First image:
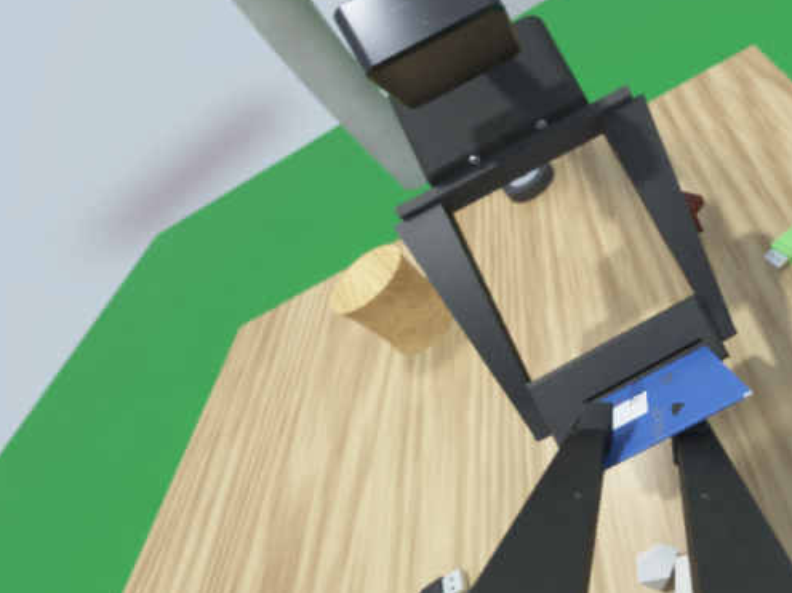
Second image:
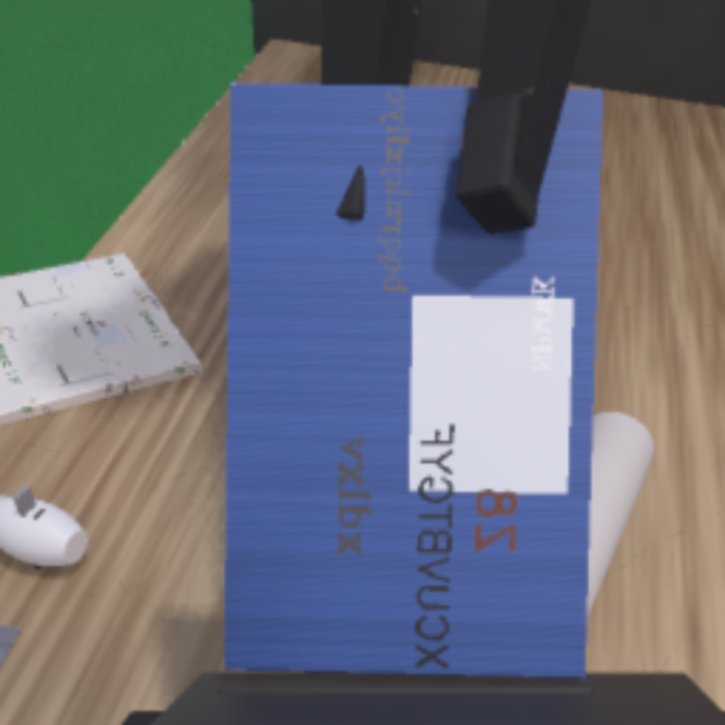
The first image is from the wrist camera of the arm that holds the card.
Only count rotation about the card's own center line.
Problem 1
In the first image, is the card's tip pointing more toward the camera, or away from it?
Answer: Away
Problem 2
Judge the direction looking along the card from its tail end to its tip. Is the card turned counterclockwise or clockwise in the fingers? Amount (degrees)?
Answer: Counterclockwise, 28 deg
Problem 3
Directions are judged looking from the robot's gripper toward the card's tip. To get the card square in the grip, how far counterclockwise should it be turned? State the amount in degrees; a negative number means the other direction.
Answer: -28
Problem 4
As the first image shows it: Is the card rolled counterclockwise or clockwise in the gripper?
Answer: Counterclockwise
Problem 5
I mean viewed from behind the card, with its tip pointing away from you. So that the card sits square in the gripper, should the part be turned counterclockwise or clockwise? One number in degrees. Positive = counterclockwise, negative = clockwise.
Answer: -28
